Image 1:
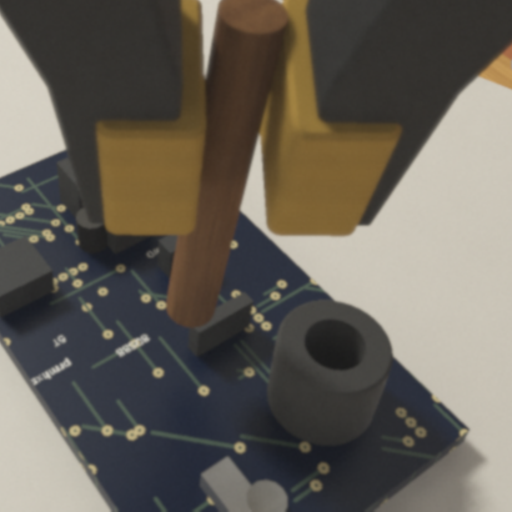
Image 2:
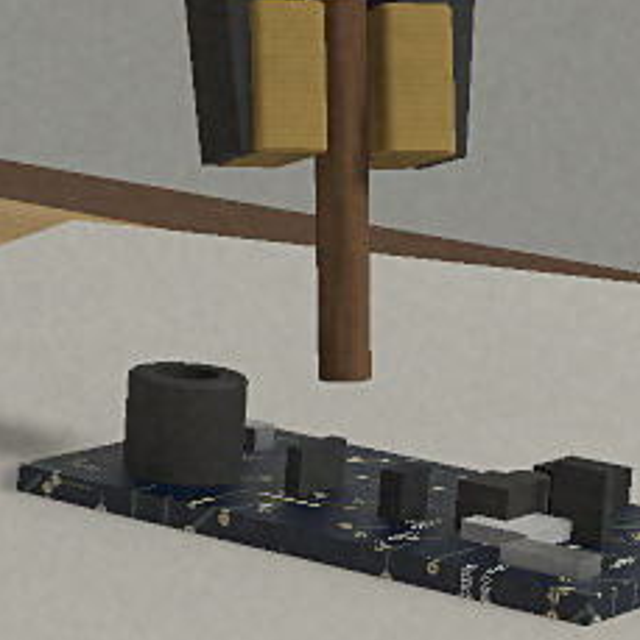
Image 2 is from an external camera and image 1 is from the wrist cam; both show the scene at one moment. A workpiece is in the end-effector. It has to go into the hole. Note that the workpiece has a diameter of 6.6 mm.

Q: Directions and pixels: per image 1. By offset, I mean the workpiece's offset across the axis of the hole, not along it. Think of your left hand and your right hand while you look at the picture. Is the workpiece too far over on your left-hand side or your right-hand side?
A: It's too far over on the left-hand side.

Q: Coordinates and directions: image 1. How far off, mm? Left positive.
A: 19.6 mm
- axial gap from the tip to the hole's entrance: 0.5 mm
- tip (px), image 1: [190, 306]
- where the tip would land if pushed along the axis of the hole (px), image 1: [190, 308]
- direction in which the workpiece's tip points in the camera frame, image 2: [0.03, 0.99, 0.16]

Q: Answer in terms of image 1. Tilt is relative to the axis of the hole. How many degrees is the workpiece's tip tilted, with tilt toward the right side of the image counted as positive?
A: -5°
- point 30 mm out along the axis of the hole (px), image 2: [205, 136]
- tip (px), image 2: [344, 378]
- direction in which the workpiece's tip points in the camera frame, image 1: [-0.09, 0.67, 0.73]

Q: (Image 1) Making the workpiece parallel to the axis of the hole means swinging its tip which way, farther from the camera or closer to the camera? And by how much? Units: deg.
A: 2 deg closer

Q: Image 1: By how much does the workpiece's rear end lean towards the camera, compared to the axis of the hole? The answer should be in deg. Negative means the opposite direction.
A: +2
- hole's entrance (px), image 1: [335, 344]
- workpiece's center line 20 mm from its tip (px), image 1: [211, 209]
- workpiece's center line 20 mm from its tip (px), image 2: [342, 220]
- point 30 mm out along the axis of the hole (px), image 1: [382, 178]
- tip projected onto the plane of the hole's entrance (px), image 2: [344, 382]

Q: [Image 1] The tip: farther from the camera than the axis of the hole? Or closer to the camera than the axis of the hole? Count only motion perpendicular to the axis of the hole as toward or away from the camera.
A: farther

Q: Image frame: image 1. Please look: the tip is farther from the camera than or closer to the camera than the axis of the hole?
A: farther
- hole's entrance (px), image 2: [188, 373]
